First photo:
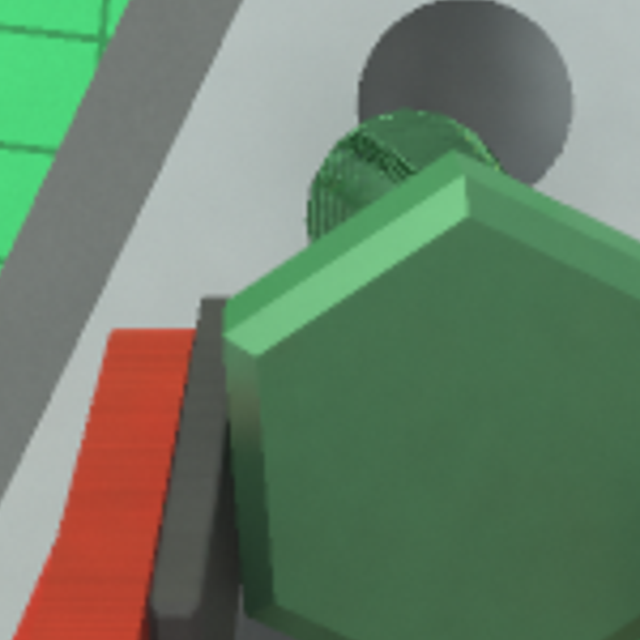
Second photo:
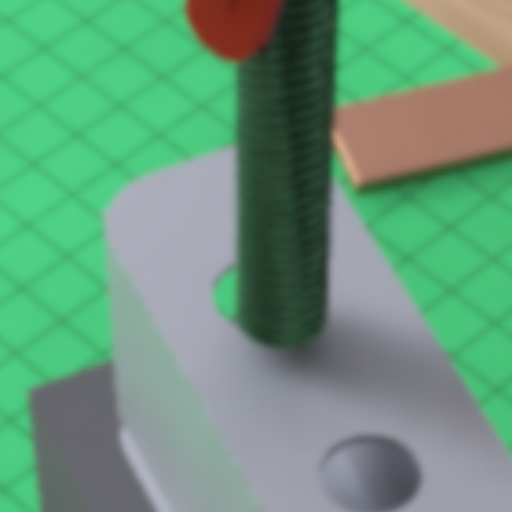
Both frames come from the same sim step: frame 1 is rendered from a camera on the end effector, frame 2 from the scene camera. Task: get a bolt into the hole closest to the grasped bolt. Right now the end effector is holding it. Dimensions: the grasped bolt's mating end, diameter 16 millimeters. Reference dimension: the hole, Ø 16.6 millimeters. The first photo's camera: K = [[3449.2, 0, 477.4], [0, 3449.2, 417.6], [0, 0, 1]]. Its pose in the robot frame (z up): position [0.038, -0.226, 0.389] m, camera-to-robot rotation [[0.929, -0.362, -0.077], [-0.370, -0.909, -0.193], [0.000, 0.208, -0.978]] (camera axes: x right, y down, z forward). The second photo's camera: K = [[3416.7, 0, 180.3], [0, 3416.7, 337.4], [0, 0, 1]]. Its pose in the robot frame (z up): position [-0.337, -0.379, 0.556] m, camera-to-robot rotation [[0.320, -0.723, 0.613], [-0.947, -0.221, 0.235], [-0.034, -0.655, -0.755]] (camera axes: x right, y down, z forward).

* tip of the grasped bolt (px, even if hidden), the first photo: (410, 212)
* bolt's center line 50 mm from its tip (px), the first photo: (442, 321)
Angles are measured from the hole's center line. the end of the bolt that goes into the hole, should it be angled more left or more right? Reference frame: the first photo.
right
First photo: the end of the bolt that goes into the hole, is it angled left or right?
left
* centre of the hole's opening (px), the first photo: (465, 105)
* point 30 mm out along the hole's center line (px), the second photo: (258, 169)
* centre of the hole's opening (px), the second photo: (261, 293)
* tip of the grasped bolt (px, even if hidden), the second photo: (281, 317)
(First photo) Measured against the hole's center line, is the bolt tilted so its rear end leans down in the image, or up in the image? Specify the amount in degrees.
up, 1°
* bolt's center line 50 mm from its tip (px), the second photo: (285, 93)
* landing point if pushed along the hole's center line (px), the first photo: (411, 206)
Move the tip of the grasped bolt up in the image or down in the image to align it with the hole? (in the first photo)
up
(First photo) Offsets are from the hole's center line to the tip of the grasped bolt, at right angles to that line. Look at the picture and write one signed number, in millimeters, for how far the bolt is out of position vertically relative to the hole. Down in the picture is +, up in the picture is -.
+7.8 mm
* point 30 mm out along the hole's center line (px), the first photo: (463, 158)
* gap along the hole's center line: 2.9 mm
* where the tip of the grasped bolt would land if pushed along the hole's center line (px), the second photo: (281, 329)
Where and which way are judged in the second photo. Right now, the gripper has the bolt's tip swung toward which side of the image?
Left
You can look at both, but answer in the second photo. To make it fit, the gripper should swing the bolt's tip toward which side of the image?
Right
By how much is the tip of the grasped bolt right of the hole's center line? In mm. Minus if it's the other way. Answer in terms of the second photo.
3.2
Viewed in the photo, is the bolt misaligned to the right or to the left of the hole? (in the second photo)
Right
